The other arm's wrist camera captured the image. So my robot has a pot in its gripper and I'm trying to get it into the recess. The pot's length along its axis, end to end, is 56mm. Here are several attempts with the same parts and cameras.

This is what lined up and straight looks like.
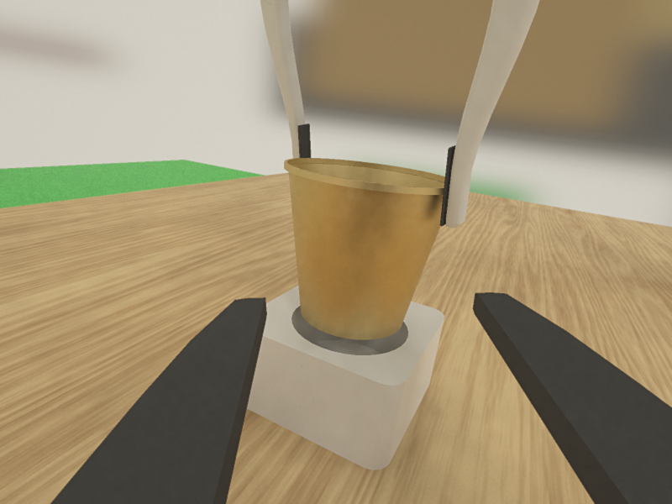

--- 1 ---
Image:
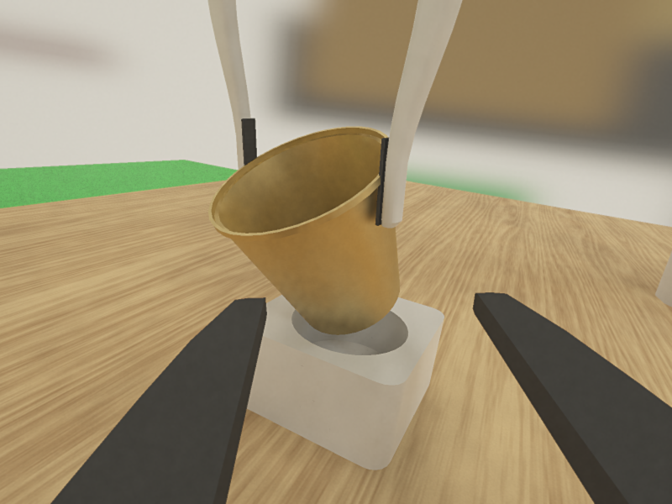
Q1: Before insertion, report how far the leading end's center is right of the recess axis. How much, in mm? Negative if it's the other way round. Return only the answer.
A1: -1.5
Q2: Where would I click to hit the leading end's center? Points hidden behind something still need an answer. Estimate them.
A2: (350, 294)
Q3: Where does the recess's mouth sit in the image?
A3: (350, 322)
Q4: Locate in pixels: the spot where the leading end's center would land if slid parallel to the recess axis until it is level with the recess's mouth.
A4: (346, 318)
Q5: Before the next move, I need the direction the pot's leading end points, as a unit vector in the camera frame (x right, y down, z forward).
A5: [0.32, 0.74, 0.59]
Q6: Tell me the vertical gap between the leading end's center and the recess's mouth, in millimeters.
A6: 10.7

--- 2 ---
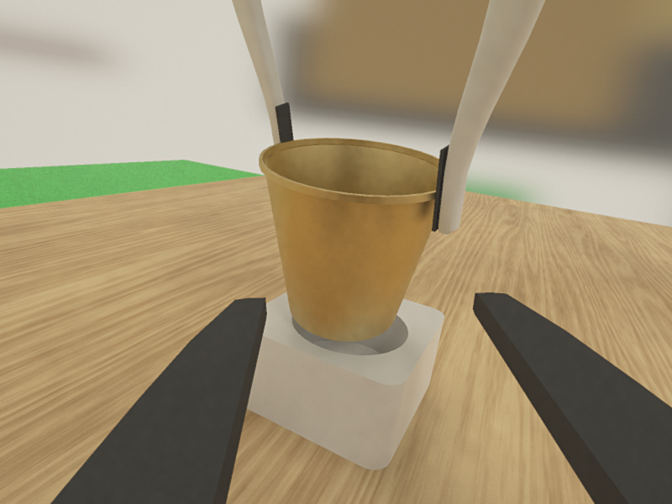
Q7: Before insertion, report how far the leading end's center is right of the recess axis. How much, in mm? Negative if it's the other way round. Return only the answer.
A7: -3.7
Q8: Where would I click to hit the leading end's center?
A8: (342, 305)
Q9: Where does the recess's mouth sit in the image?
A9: (350, 322)
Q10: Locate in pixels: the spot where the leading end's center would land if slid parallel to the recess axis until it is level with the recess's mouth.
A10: (339, 327)
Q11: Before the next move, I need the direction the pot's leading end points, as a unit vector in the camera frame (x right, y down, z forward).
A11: [-0.08, 0.88, 0.48]
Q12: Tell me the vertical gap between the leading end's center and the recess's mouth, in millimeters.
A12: 9.1

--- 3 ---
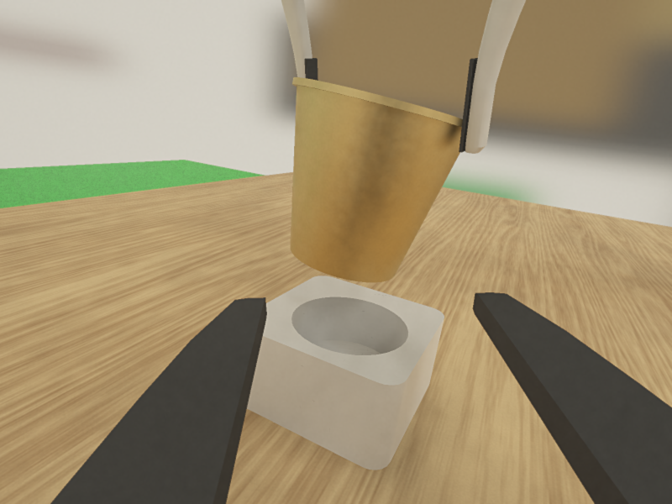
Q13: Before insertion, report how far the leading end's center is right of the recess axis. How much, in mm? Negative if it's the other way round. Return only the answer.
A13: -5.9
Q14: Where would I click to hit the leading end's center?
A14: (343, 257)
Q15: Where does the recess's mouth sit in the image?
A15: (350, 322)
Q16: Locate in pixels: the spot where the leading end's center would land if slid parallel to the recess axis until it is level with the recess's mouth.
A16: (334, 322)
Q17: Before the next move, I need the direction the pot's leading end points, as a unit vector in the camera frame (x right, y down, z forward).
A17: [-0.24, 0.92, 0.32]
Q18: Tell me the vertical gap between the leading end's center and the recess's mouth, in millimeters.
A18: 27.2

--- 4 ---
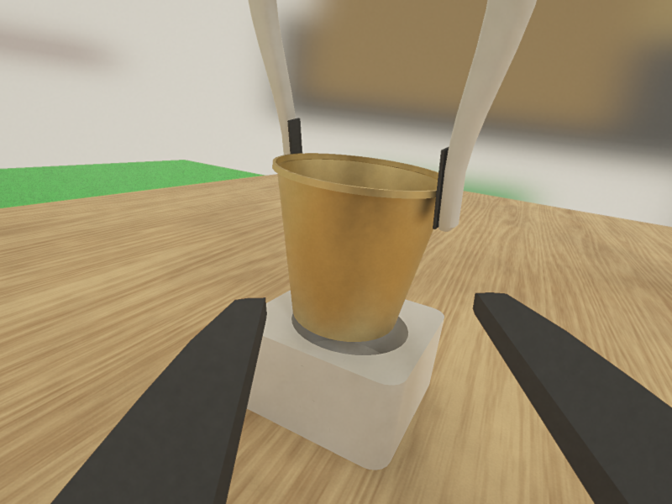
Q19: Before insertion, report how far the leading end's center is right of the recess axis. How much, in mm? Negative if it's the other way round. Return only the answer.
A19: -2.8
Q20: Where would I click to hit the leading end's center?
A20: (344, 311)
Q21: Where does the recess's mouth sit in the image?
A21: (350, 322)
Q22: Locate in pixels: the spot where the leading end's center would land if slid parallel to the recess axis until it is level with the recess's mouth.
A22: (342, 323)
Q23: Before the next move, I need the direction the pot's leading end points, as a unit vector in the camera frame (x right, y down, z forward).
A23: [-0.11, 0.92, 0.36]
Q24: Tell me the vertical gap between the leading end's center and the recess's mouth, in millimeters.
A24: 5.1
